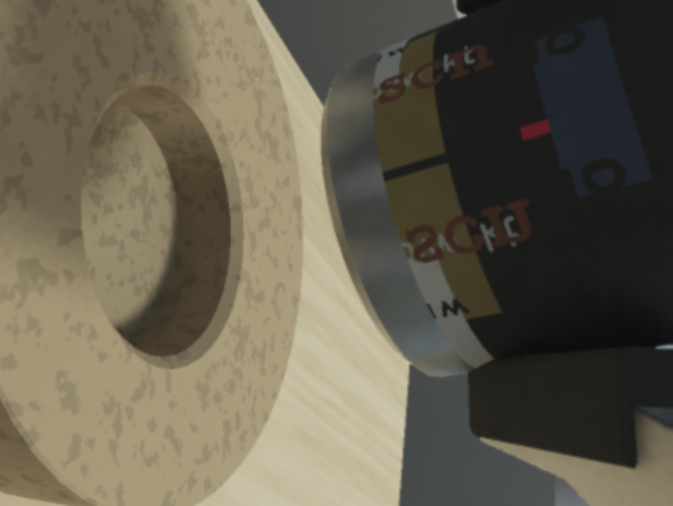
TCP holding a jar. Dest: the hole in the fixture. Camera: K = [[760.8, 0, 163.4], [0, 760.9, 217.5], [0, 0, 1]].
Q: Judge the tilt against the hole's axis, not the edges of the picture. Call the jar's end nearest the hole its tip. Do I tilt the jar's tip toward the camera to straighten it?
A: Yes.

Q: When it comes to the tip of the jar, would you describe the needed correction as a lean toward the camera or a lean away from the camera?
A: Toward

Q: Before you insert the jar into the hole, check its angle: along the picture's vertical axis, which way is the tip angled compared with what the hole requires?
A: Down

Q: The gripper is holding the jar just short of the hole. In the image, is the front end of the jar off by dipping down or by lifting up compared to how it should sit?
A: down

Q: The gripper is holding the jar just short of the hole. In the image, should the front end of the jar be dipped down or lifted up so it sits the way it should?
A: up

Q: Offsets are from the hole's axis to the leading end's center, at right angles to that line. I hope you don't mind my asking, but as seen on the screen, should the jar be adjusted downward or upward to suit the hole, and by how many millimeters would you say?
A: Upward, 2.3 mm

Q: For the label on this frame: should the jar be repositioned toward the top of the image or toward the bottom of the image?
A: Top

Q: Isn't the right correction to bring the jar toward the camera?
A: No
